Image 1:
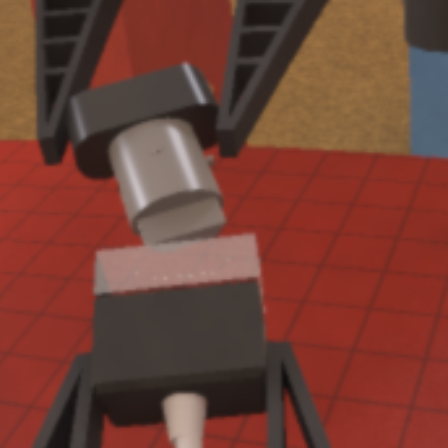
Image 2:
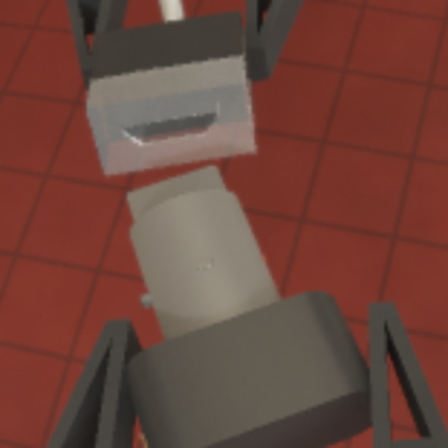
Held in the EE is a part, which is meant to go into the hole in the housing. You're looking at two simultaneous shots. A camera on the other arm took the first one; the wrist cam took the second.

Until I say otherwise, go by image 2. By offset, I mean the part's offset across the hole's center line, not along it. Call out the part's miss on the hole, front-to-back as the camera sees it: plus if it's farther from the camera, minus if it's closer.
+3.8 mm

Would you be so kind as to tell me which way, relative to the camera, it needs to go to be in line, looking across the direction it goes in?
Toward the camera

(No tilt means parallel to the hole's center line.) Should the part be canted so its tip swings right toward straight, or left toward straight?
Right

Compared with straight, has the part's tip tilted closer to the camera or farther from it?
Closer to the camera.

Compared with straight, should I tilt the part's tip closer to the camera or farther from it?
Farther from the camera.

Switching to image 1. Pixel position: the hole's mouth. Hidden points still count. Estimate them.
(181, 267)

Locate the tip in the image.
(187, 239)

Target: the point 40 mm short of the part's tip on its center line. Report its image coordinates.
(141, 115)

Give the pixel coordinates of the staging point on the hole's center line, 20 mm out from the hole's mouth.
(180, 173)

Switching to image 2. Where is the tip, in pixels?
(172, 185)

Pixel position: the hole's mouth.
(171, 130)

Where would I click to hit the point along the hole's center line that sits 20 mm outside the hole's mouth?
(168, 214)

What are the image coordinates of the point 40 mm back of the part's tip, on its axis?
(256, 404)

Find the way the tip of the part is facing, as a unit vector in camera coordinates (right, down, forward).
[-0.42, -0.76, 0.49]

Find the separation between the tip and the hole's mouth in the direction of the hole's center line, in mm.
8.6 mm

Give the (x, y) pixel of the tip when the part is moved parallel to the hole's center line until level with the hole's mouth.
(173, 150)

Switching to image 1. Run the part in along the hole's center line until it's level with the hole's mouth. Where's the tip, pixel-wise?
(187, 281)

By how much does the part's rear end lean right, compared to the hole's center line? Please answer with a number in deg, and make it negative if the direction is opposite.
-13

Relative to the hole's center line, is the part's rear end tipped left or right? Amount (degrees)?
left, 13°
